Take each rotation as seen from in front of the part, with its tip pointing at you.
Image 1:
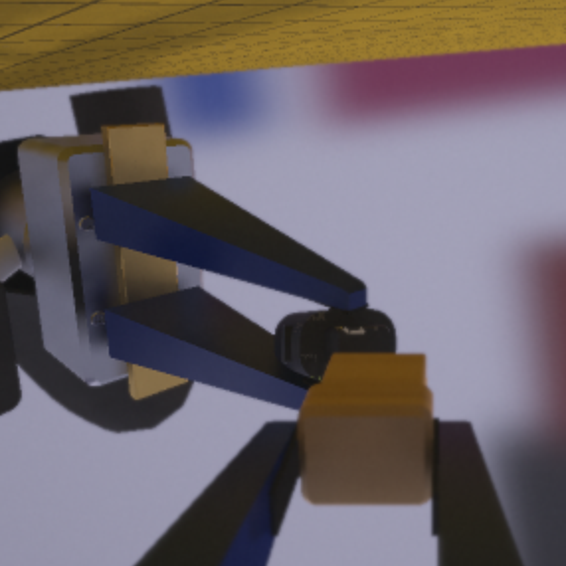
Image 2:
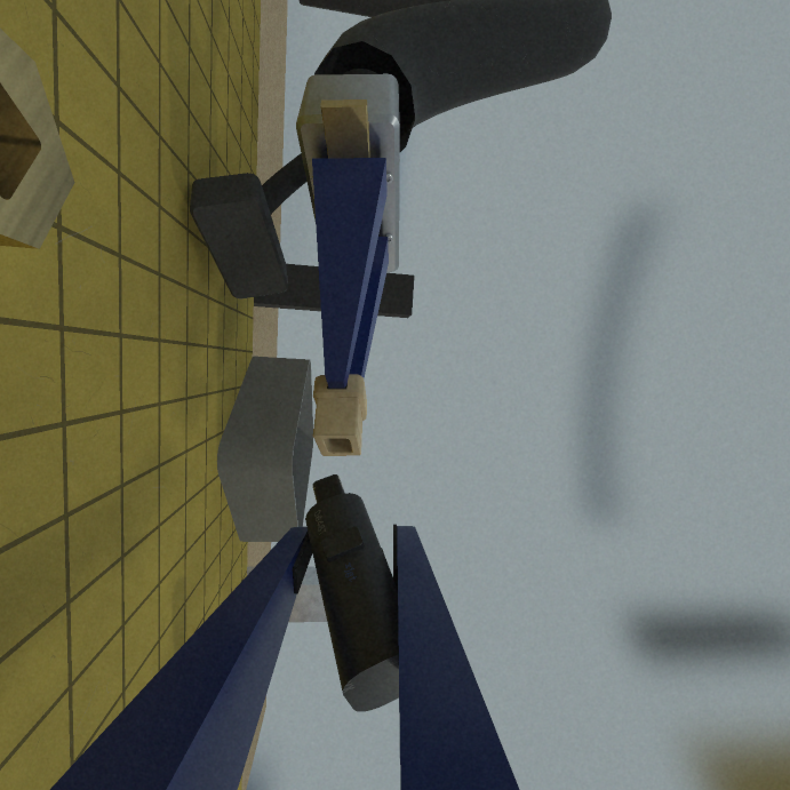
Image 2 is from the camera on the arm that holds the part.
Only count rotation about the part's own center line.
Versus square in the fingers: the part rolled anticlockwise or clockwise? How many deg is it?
Clockwise, 8 degrees
